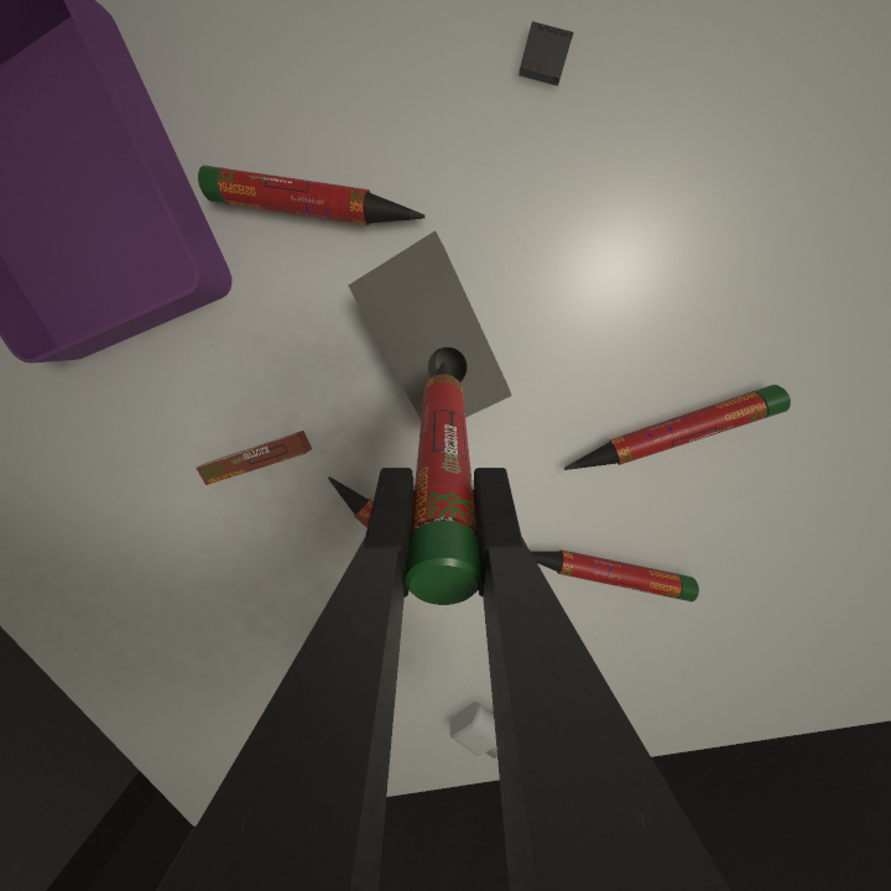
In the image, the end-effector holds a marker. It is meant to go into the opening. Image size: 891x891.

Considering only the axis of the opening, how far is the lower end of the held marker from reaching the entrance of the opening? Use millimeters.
Can't tell exactly from nearly end-on: about 4 to 24 mm. A look from the side would settle it.

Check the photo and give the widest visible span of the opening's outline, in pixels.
40

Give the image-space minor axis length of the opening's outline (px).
39

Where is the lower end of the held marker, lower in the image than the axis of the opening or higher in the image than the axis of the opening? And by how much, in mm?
2.8 mm higher

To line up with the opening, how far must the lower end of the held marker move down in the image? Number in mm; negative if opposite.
2.8

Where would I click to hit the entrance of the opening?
(447, 367)

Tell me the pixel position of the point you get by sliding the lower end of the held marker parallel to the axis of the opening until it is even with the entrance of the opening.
(445, 361)

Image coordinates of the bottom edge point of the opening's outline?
(447, 387)

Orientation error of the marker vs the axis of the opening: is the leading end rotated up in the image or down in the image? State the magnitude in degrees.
17° up

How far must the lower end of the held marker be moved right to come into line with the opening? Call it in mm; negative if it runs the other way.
0.9

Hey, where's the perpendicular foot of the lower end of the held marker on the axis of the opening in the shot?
(445, 369)

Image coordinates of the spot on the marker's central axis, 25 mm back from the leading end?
(443, 386)

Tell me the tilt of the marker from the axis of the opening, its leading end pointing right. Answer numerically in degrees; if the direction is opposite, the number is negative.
-6

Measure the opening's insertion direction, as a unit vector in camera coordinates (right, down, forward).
[0.11, -0.32, 0.94]

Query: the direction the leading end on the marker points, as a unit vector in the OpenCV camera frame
[-0.01, -0.58, 0.82]

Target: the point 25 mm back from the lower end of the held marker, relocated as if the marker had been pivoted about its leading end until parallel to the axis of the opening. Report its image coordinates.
(436, 369)

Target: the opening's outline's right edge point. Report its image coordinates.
(467, 367)

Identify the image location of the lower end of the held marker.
(443, 363)
